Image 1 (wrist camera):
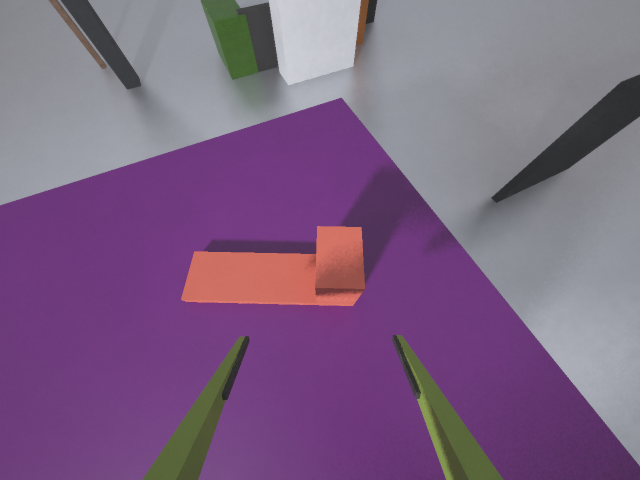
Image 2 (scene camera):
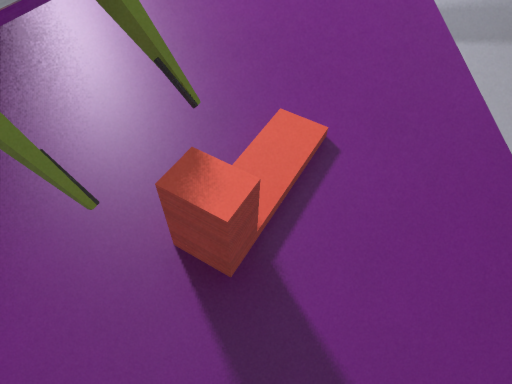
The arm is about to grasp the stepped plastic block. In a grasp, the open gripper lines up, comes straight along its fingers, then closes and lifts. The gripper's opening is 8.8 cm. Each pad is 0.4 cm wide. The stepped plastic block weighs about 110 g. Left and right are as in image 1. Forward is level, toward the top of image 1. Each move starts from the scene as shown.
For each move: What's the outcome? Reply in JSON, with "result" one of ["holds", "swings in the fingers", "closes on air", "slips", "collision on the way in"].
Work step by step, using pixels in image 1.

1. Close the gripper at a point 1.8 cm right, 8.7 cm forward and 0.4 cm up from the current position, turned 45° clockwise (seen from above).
Open fingertips: [304, 181] and [389, 251]
Their height above the table: 5.1 cm
Way in: clear.
The fingers overlap it by 1.7 cm from their tips.
They meet a corner or a slope.
That's too steep for friction to hold.
Answer: {"result": "slips"}

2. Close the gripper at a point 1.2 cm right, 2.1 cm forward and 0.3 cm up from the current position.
Open fingertips: [271, 302] and [408, 301]
Their height above the table: 5.0 cm
Way in: clear.
Between the pads: nothing. They close 0.6 cm to the side of it.
Answer: {"result": "closes on air"}
